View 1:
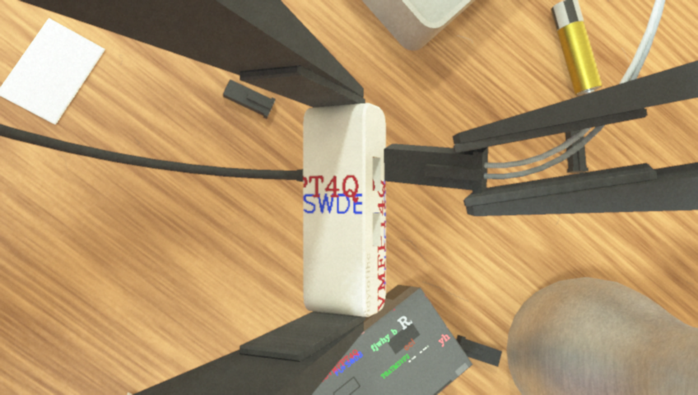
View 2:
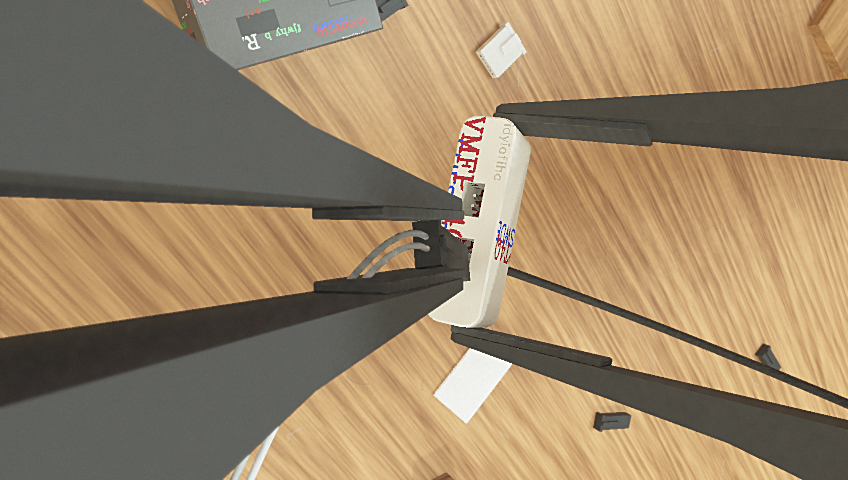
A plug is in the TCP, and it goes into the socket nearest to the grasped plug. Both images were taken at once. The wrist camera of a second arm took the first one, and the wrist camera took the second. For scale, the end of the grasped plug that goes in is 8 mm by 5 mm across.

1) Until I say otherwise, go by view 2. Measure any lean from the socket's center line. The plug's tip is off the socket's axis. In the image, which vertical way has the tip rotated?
Down
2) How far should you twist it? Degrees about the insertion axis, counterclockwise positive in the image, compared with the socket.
-18
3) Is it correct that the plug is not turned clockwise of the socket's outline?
Yes
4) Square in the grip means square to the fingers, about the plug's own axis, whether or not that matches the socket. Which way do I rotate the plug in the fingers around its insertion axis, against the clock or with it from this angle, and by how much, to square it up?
With the clock, 8°
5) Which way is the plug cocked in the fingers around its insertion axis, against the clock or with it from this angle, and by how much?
Against the clock, 8°
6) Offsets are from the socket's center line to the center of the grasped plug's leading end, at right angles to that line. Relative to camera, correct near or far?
Far
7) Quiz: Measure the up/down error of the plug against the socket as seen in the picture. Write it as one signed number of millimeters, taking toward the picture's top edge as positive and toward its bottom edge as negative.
-2.5 mm
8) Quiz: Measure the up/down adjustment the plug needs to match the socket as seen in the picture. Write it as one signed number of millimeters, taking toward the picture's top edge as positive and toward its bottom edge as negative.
+2.5 mm
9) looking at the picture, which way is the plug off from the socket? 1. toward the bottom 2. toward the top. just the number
1
